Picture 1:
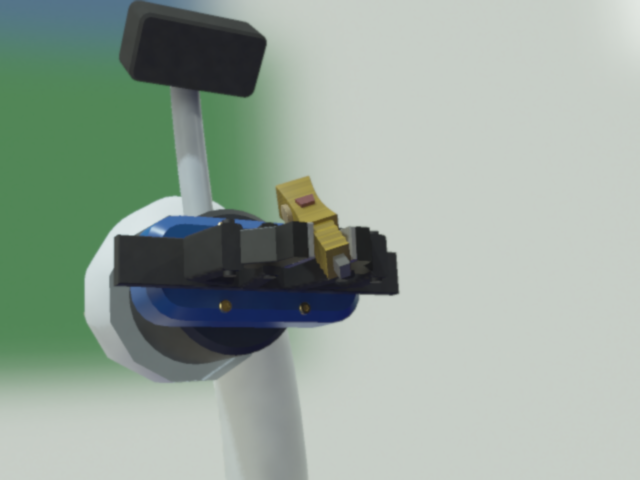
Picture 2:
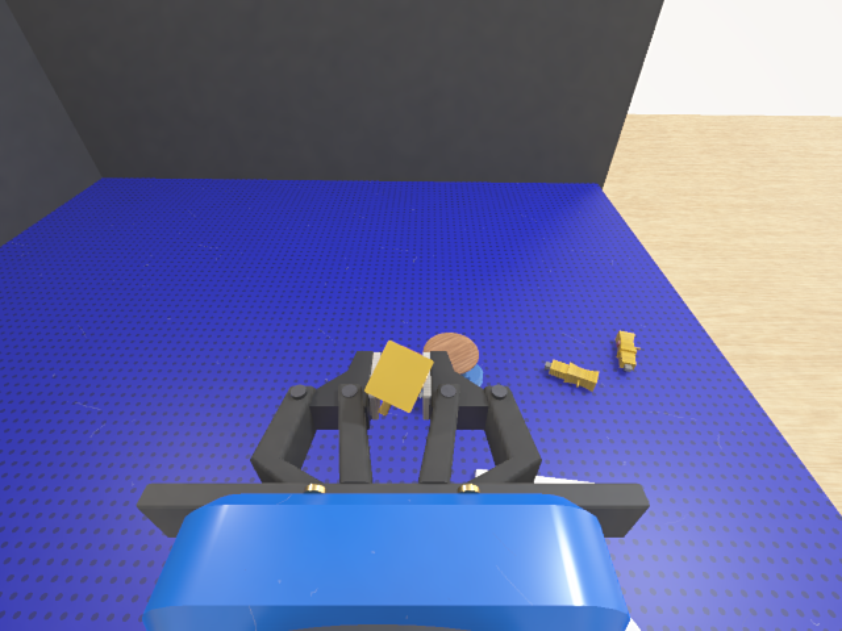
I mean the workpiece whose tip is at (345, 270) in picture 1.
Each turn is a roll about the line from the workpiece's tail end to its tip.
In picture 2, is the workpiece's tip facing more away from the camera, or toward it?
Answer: away
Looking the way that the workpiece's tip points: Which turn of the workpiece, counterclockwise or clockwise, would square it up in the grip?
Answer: counterclockwise
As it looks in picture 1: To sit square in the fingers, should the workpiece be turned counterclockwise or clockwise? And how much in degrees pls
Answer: clockwise, 25 degrees
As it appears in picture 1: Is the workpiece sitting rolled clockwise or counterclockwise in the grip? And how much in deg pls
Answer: counterclockwise, 25 degrees
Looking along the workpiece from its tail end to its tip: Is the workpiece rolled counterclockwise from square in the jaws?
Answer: no
